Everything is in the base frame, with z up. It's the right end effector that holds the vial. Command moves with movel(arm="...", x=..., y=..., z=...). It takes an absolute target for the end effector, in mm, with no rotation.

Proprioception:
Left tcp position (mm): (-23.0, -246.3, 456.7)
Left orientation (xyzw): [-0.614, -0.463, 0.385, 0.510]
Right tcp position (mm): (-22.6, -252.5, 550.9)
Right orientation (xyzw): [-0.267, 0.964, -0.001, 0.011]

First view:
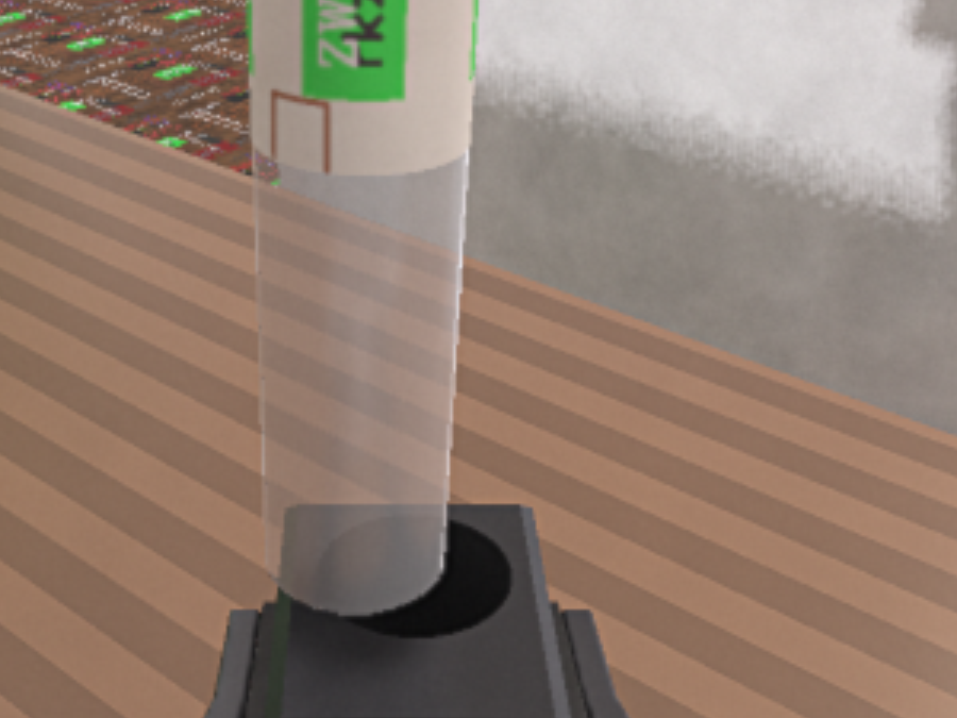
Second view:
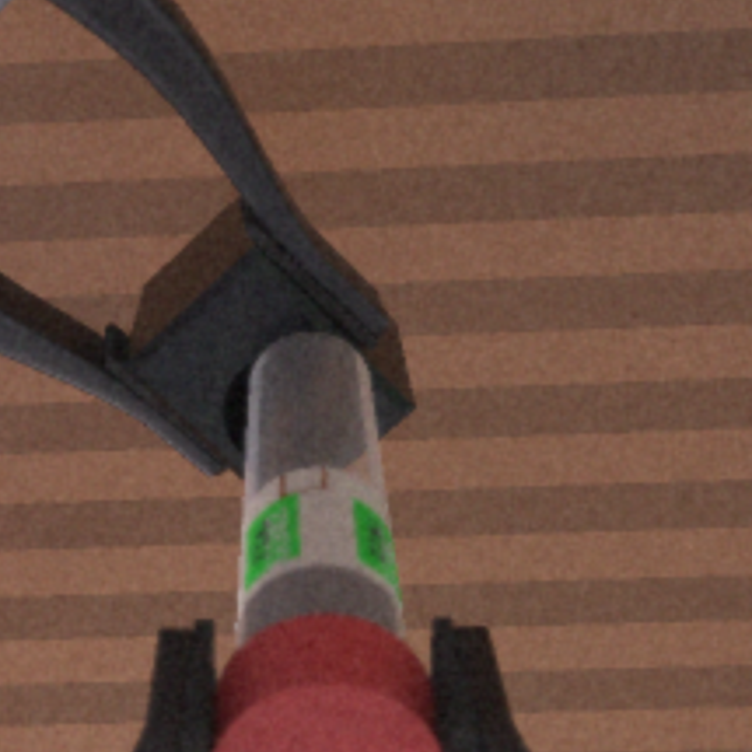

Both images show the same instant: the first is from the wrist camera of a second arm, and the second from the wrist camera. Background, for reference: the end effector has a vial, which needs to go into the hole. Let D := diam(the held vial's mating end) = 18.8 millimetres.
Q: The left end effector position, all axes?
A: (-23.0, -246.3, 456.7)
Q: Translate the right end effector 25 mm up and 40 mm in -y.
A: movel(arm="right", x=-22.6, y=-292.5, z=575.9)
